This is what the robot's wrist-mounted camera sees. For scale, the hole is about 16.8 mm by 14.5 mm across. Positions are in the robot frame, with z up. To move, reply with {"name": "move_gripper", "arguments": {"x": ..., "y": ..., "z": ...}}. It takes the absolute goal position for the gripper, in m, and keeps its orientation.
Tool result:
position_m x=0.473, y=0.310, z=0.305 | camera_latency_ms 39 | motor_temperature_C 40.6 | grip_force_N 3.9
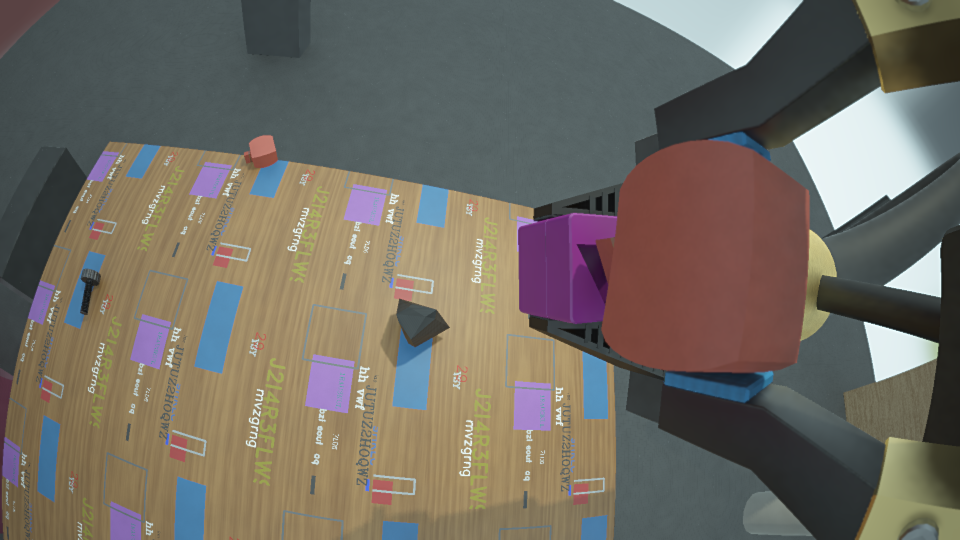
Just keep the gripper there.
{"name": "move_gripper", "arguments": {"x": 0.473, "y": 0.310, "z": 0.305}}
